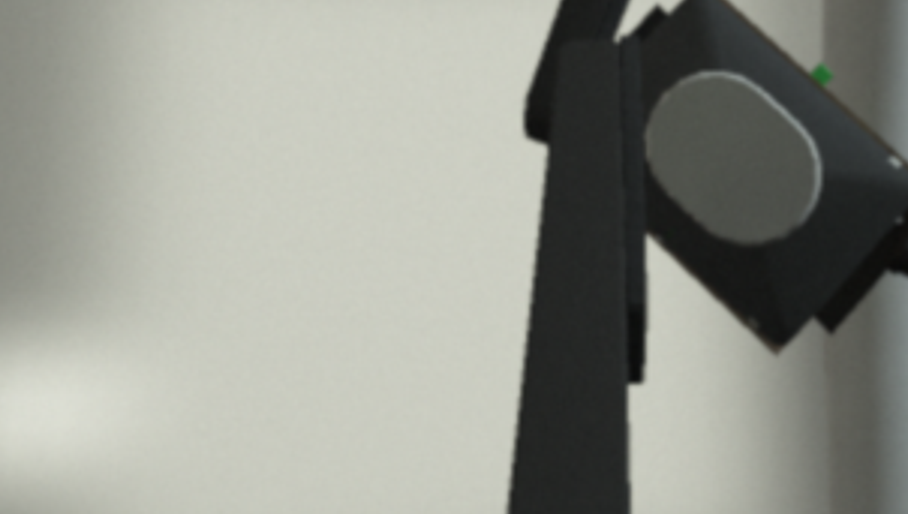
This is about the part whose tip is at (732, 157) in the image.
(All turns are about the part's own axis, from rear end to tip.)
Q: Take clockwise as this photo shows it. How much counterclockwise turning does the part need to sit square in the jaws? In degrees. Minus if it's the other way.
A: 22.6
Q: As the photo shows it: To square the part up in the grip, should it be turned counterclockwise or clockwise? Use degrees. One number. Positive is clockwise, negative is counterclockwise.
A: -22.6
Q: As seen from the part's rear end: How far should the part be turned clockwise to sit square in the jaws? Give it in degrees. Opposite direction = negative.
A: 22.6
